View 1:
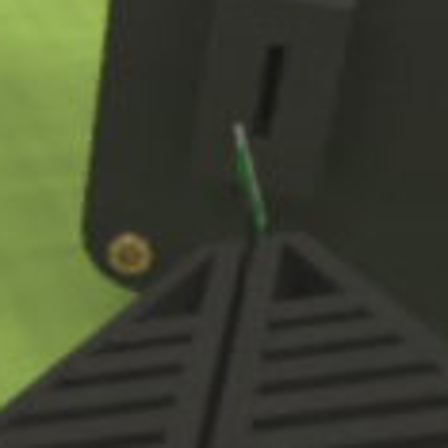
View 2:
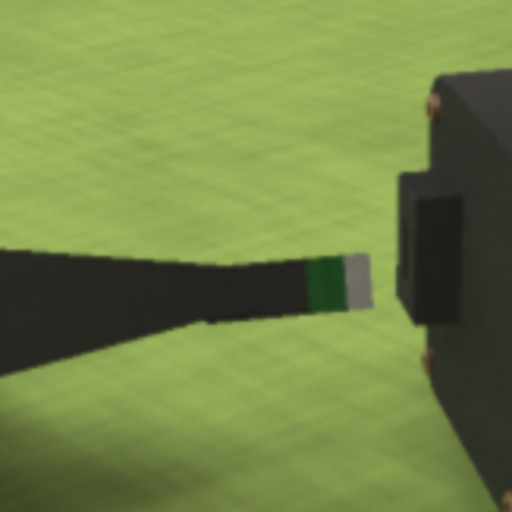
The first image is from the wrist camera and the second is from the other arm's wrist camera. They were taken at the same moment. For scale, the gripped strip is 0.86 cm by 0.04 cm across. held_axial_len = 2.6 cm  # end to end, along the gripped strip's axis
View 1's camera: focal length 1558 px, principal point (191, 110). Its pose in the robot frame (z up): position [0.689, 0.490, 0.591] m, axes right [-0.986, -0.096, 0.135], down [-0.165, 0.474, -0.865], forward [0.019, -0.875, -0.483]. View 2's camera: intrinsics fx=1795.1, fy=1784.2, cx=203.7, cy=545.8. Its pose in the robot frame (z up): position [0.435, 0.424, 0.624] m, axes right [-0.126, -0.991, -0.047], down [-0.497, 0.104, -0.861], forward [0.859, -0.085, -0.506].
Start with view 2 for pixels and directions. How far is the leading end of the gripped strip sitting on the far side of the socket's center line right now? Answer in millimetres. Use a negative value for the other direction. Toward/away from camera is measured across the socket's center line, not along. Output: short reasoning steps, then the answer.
View 2: leading end at (371, 280), socket at (404, 250)
View 1: leading end at (249, 166), socket at (269, 94)
Let g be the gap along the axis, d the offset away from view 2's camera, and s the offset downward in view 2
s ≈ 4.1 mm
In view 2 it looks 5.4 mm out along the axis: 0.98 g + 0.21 d = 5.4
In view 1 it looks -1.0 mm across the axis (right is positive): -0.95 d + 0.32 s = -1.0
Solving: g = 5.0 mm, d = 2.4 mm
=> 2.4
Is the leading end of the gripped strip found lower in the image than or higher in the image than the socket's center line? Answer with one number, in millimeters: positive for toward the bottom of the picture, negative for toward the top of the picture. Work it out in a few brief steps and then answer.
Leading end at (371, 280), socket at (404, 250)
Gap along the axis ≈ 5.0 mm
Pushed straight in, it lands at (403, 277)
Its miss has a component of 27.3 px toward the bottom of the picture
Scale that way ≈ 6.65 px/mm
Offset = 27.3 / 6.65 = 4.1 mm
=> 4.1
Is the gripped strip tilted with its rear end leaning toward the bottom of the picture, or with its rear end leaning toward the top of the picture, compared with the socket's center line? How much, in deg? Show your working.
Leading end at (371, 280)
10 mm back along its center line: (307, 286)
If it were straight, that would be at (306, 286)
The difference has a component of 0.1 px toward the top of the picture
At about 6.65 px/mm, that's 0.1 / 6.65 = 0.0 mm
Its rear end leans asin(0.0 / 10) = 0° that way
=> 0°
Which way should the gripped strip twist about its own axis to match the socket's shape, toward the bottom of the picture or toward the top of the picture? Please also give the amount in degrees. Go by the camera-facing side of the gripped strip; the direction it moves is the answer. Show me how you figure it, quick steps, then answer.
Across its leading end, its midline runs from (369, 252) to (373, 308)
Matched to the socket, that would run from (372, 254) to (370, 306)
So it's rolled about 22° toward the top of the picture
=> down, 22°
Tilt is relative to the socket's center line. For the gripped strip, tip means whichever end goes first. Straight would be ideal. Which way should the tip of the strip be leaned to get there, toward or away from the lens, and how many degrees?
Toward the lens, 6°
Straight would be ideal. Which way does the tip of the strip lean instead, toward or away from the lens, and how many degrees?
Away from the lens, 6°
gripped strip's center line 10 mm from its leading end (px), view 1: (253, 224)
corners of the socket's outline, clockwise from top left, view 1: (269, 46), (286, 49), (268, 141), (252, 139)
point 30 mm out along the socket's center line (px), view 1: (247, 285)
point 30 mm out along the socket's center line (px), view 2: (207, 268)
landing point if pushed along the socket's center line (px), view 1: (252, 138)
